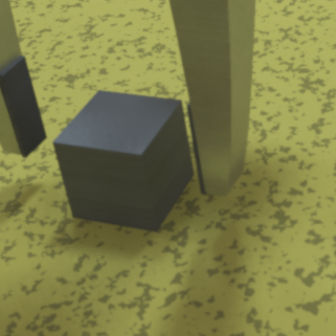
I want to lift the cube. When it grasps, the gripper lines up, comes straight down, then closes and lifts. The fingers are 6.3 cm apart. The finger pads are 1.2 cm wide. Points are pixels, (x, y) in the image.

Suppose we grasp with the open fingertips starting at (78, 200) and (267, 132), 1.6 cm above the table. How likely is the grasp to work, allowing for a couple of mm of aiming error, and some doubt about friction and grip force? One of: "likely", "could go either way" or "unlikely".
unlikely
